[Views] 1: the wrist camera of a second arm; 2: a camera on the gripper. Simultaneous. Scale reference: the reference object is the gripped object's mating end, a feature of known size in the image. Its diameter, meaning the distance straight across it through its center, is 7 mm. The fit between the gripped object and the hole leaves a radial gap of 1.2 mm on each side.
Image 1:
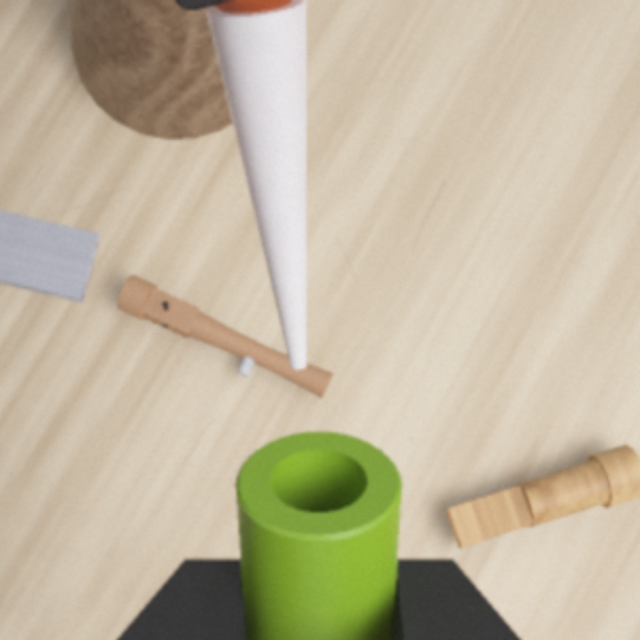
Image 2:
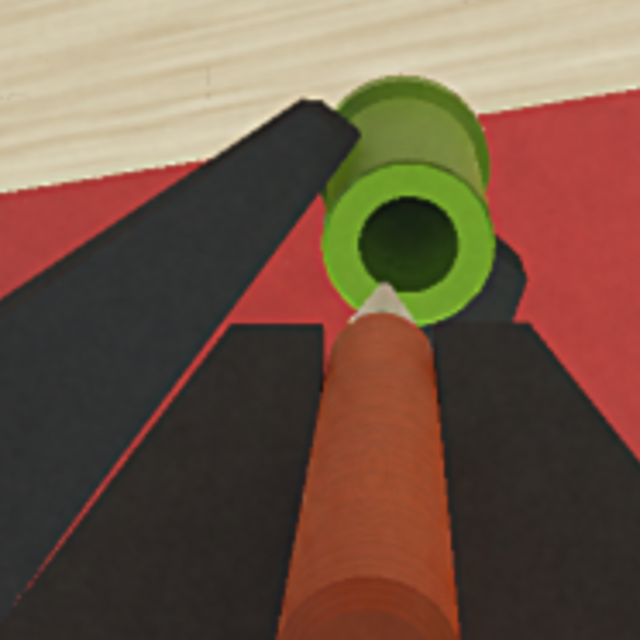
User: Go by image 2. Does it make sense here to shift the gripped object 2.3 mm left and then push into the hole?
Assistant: Not yet. That move goes the wrong way. Tilt the gripped object's tail end 7° away from the camera, pivoting on its tip. Move the gripped object 2.3 mm right. Then slide it straight in.
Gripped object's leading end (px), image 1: (298, 365)
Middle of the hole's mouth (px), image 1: (318, 480)
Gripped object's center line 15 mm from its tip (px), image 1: (278, 193)
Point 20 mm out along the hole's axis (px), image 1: (318, 296)
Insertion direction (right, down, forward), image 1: [0.00, 0.70, 0.71]
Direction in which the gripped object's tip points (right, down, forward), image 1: [0.09, 0.76, 0.64]
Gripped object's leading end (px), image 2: (384, 291)
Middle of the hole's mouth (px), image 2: (408, 245)
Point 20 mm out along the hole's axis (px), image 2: (413, 311)
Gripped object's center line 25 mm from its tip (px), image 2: (381, 351)
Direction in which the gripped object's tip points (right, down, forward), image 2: [0.01, -0.20, 0.98]
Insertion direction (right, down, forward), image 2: [0.00, -0.33, 0.94]
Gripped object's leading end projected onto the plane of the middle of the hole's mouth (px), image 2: (383, 246)
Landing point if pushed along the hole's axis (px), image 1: (300, 490)
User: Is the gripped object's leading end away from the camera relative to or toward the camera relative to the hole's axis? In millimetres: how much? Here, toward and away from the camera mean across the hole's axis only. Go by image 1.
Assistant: Toward, 1.5 mm
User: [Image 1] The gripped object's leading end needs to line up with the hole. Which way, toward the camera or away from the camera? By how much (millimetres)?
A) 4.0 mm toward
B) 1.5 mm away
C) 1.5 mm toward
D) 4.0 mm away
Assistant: B
